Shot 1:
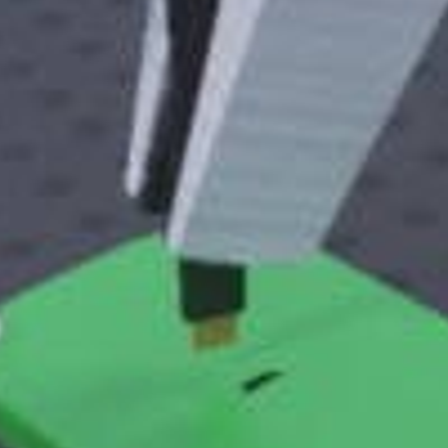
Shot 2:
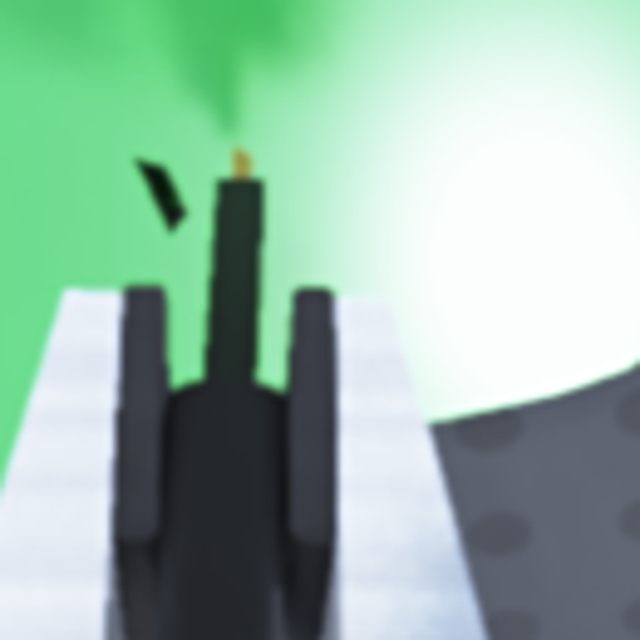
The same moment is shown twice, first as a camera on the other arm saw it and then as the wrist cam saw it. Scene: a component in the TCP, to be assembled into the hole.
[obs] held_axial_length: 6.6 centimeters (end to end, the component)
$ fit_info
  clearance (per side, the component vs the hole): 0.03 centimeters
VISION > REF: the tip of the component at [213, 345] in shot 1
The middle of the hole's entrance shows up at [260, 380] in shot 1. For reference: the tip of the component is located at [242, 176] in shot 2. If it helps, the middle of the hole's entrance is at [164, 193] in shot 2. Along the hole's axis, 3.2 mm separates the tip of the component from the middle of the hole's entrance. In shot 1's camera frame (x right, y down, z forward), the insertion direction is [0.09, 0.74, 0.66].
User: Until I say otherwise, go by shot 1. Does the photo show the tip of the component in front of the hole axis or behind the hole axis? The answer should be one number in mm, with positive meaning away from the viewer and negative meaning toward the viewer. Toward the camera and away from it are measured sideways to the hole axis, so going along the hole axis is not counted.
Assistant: 3.3

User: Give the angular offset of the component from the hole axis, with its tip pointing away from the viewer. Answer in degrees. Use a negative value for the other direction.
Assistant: 1

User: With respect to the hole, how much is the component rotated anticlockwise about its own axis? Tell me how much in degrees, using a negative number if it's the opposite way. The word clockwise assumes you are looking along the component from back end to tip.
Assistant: -20

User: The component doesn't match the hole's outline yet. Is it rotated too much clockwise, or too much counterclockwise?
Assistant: It's rotated too much clockwise.
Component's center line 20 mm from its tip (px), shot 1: [210, 198]
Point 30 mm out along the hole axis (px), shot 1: [254, 153]
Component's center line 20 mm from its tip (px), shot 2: [229, 408]
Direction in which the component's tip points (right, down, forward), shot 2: [0.00, -0.71, 0.71]
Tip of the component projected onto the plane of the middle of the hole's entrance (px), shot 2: [242, 145]
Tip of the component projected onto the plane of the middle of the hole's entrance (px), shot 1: [214, 368]
